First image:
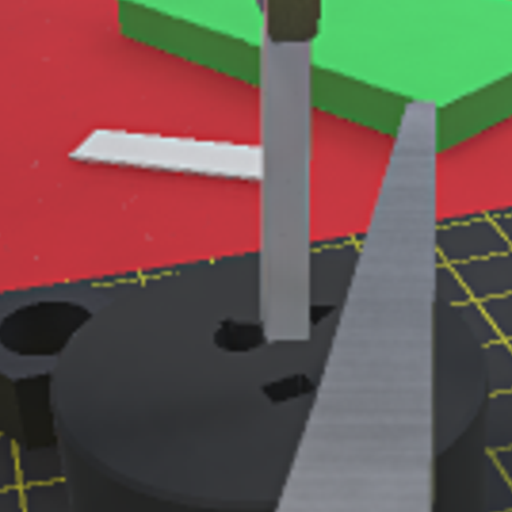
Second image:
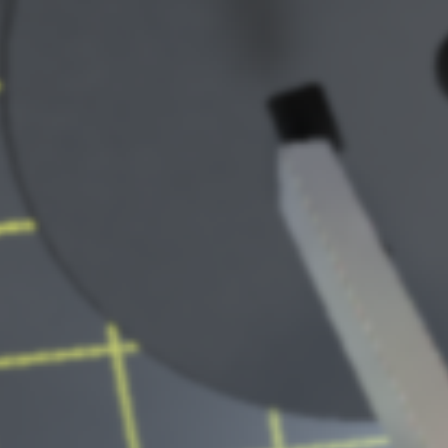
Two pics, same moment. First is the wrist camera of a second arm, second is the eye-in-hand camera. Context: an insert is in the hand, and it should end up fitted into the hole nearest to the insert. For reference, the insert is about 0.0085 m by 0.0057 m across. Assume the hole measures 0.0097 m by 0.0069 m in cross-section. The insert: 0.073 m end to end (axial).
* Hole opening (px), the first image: (287, 387)
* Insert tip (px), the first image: (286, 334)
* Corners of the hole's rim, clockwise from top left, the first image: (258, 386), (301, 372), (317, 388), (274, 403)
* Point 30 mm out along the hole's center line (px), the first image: (277, 257)
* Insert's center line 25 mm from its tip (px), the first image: (285, 210)
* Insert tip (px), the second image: (304, 176)
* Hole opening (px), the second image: (305, 125)
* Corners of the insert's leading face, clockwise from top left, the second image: (278, 146), (328, 139), (329, 205), (280, 211)
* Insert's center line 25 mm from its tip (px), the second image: (363, 295)
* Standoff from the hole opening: 13.0 mm
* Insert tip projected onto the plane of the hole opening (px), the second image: (299, 128)
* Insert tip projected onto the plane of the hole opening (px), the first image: (290, 389)
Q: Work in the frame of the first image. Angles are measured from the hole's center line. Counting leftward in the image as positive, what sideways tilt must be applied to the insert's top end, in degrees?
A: 4°
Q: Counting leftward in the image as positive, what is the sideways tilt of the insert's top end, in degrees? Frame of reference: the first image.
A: -4°
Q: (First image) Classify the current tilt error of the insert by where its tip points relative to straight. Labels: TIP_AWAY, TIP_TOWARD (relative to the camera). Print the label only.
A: TIP_TOWARD
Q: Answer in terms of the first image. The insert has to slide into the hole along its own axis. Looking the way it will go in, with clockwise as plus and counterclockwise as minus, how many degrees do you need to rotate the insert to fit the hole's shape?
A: -18°
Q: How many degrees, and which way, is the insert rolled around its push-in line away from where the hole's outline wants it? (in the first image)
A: 18° clockwise.
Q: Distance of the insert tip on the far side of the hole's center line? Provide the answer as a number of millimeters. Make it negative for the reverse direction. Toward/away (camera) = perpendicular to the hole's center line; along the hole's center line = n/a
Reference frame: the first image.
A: -0.7
